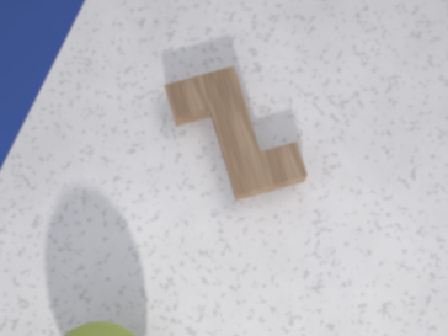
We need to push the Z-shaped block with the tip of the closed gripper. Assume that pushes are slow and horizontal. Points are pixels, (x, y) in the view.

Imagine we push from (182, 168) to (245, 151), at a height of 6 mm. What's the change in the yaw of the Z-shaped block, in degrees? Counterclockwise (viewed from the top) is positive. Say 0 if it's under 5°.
26
